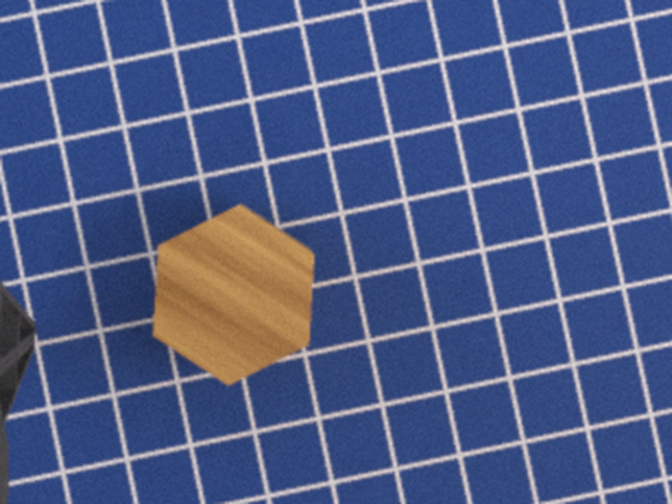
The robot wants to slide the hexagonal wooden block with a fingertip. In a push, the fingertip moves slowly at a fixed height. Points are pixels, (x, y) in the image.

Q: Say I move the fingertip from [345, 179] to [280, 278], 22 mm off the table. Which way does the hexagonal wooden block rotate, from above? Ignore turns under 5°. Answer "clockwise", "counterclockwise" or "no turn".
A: clockwise
